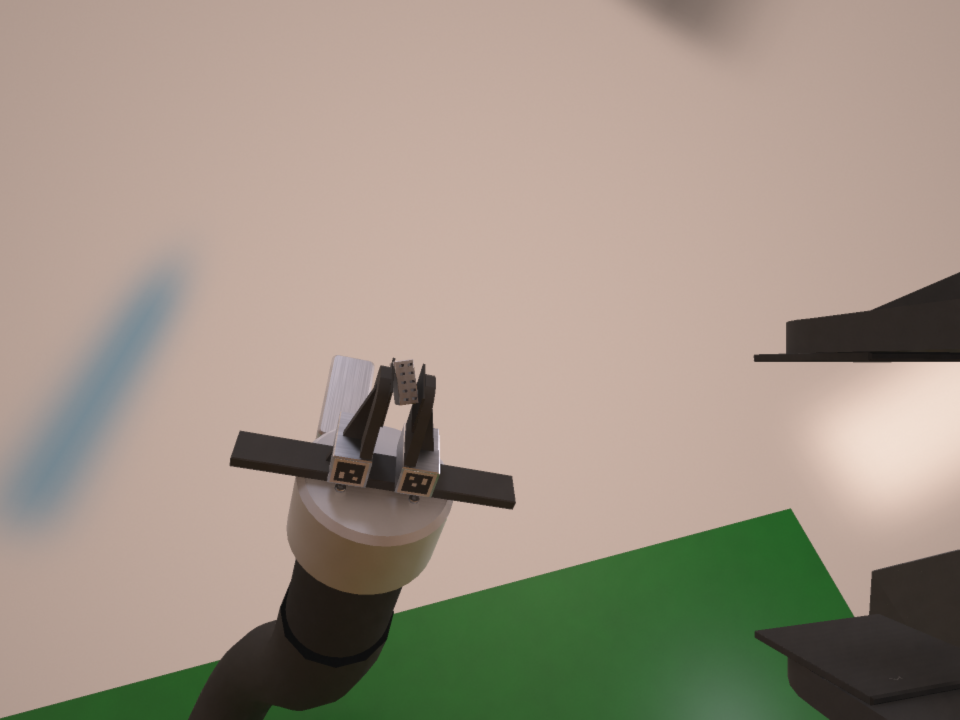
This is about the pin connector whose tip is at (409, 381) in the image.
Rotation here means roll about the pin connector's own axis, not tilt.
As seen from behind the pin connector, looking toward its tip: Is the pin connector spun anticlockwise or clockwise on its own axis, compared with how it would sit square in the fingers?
Clockwise

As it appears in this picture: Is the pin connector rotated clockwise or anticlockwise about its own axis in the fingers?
Anticlockwise

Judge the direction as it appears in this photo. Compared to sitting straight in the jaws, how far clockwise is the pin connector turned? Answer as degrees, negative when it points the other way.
-18.6
